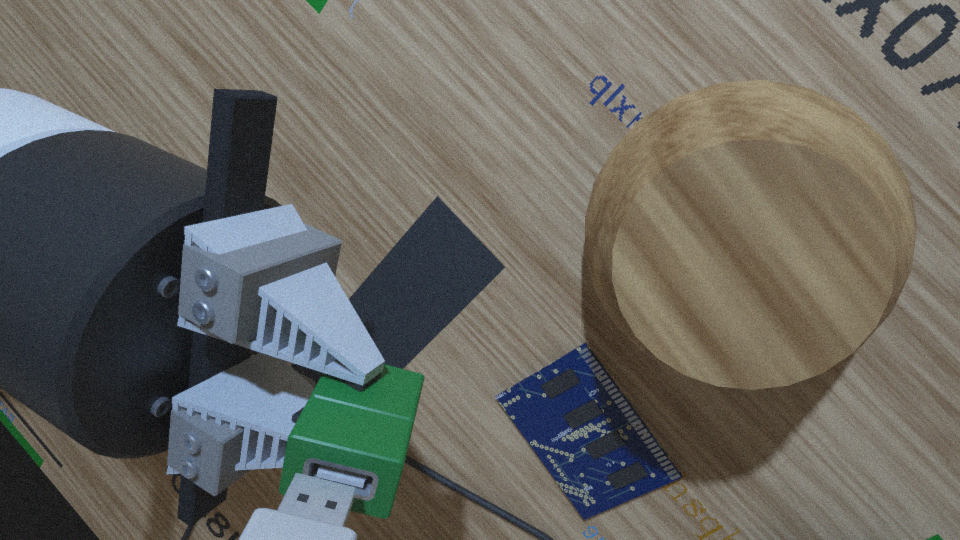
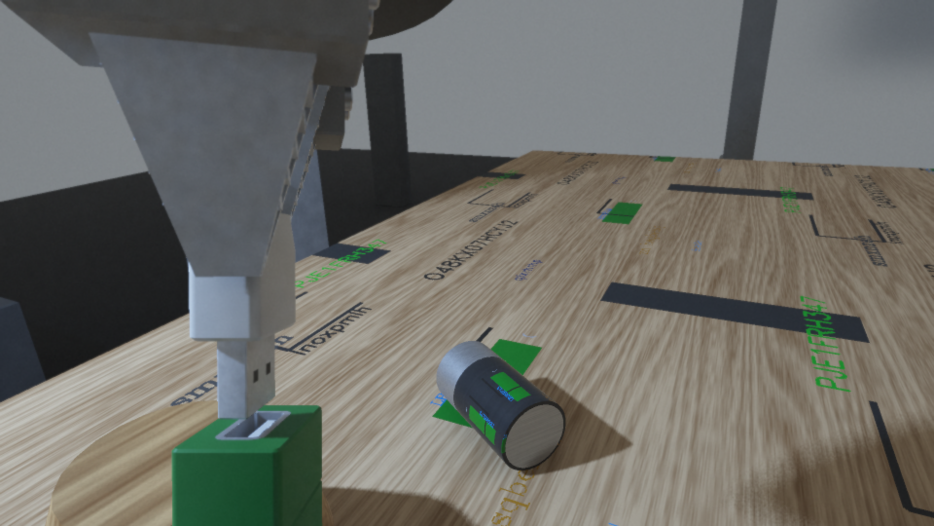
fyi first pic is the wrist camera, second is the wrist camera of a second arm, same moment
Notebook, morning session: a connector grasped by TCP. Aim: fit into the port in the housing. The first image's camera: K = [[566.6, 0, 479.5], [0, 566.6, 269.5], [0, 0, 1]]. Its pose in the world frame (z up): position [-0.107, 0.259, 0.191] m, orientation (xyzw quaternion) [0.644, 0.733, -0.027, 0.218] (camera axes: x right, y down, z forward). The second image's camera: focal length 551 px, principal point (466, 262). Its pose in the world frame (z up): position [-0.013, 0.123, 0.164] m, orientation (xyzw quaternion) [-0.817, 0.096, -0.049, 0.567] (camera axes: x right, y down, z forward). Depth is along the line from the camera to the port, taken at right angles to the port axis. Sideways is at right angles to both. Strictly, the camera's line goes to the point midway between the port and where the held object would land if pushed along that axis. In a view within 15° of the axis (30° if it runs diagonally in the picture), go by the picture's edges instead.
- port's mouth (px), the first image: (339, 479)
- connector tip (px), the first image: (324, 487)
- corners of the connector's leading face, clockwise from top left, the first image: (295, 471), (356, 486), (352, 503), (292, 489)
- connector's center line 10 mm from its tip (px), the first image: (307, 528)
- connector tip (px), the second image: (248, 407)
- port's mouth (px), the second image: (255, 424)
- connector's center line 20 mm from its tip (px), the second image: (247, 281)
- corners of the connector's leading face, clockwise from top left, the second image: (217, 419), (249, 397), (275, 397), (247, 419)
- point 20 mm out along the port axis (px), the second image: (255, 301)
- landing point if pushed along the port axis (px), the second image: (248, 428)
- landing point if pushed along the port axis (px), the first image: (329, 475)

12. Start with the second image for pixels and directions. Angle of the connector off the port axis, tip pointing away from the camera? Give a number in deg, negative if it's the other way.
0.6

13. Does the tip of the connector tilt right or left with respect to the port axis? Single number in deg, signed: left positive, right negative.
-0.2

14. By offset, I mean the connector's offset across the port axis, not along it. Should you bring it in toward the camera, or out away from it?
Out away from it

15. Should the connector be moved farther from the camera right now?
Yes

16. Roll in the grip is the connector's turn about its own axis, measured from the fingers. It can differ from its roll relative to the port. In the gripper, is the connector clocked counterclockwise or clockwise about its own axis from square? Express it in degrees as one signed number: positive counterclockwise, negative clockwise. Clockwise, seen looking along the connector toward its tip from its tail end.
-15.5
